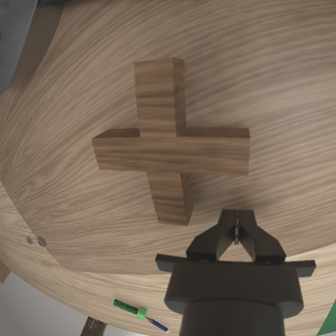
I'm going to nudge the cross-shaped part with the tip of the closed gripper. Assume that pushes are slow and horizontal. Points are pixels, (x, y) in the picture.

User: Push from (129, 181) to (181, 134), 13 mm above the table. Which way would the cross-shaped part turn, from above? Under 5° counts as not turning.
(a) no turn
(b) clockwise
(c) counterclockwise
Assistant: a
